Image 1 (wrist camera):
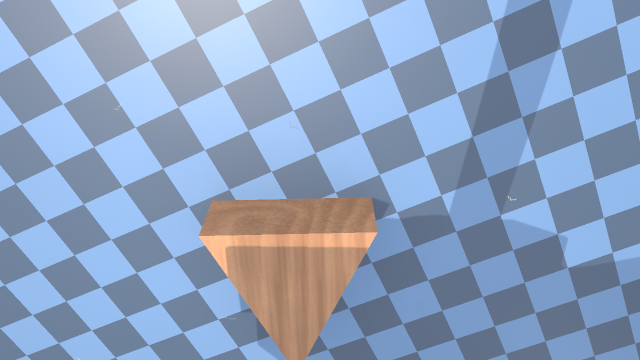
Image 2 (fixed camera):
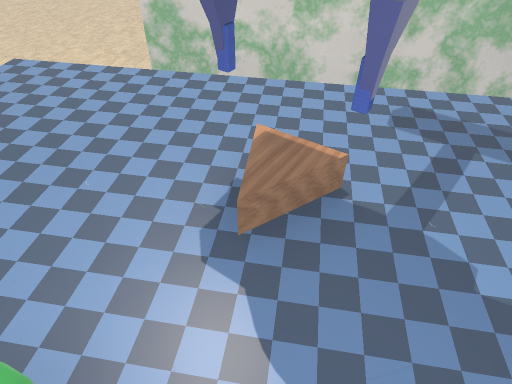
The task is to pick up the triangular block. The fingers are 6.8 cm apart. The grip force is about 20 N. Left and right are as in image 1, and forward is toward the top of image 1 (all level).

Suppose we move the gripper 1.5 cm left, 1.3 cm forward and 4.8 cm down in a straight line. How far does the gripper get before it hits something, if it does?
About 4.5 cm
